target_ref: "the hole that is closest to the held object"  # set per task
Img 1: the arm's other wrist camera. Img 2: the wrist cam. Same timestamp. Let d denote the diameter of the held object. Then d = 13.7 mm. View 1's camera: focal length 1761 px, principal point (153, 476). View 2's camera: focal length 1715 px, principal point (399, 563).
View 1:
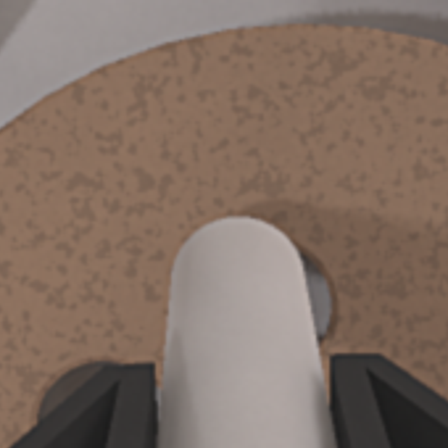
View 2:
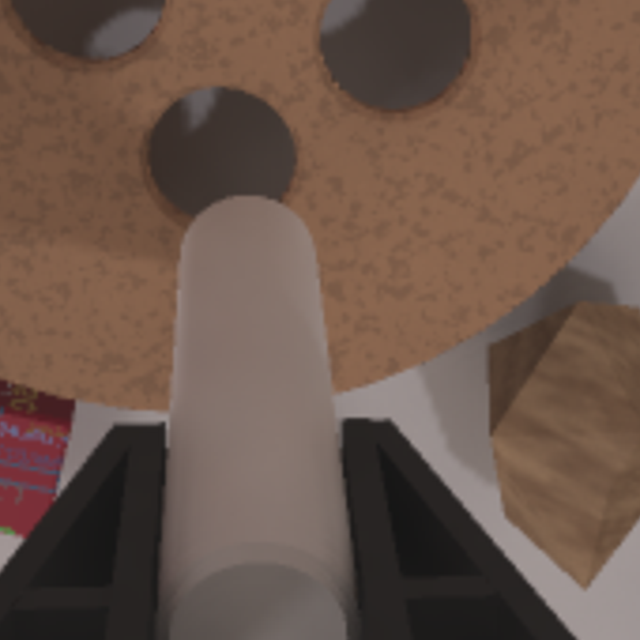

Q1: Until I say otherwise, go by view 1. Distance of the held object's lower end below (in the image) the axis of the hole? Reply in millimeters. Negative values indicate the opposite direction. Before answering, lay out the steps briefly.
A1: Leading end at (237, 280), hole at (260, 311)
Gap along the axis ≈ 11.1 mm
Pushed straight in, it lands at (236, 262)
Its miss has a component of 49.5 px toward the top of the picture
Scale that way ≈ 9.03 px/mm
Offset = 49.5 / 9.03 = 5.5 mm
Final answer: -5.5
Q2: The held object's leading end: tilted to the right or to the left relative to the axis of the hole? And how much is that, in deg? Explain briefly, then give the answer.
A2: Leading end at (237, 280)
30 mm back along its center line: (241, 368)
If it were straight, that would be at (240, 342)
The difference has a component of 1.7 px to the right
At about 11.51 px/mm, that's 1.7 / 11.51 = 0.1 mm
Its rear end leans asin(0.1 / 30) = 0° that way
Final answer: 0 deg
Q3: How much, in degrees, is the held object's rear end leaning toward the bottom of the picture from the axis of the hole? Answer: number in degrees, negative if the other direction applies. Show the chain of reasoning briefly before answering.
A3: Leading end at (237, 280)
30 mm back along its center line: (241, 368)
If it were straight, that would be at (240, 342)
The difference has a component of 26.8 px toward the bottom of the picture
At about 11.25 px/mm, that's 26.8 / 11.25 = 2.4 mm
Its rear end leans asin(2.4 / 30) = 5° that way, so its leading end points toward the top of the picture
Final answer: 5
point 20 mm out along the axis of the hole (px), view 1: (265, 351)
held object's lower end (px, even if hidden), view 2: (248, 257)
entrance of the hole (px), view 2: (222, 162)
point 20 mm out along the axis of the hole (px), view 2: (222, 243)
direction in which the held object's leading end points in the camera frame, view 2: [-0.09, -0.51, 0.86]
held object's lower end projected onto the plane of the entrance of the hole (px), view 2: (247, 212)
